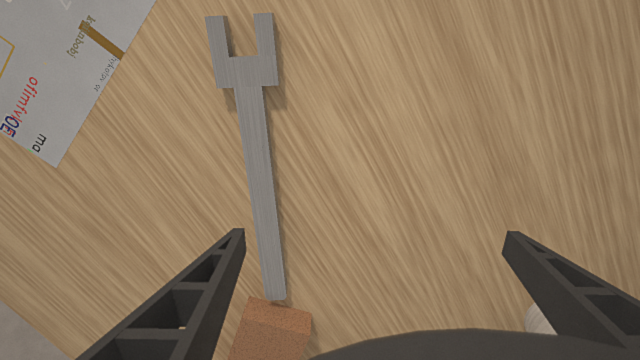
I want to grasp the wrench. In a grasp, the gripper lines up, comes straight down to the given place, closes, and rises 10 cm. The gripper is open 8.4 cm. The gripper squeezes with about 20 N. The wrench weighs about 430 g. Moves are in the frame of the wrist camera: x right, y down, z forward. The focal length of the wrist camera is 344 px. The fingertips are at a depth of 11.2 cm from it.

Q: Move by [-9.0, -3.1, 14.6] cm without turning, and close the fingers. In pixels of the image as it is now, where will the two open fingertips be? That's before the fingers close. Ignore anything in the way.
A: [167, 164] and [278, 165]

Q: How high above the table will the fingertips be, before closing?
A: 0.6 cm

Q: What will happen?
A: It's held firmly, and lifts cleanly.
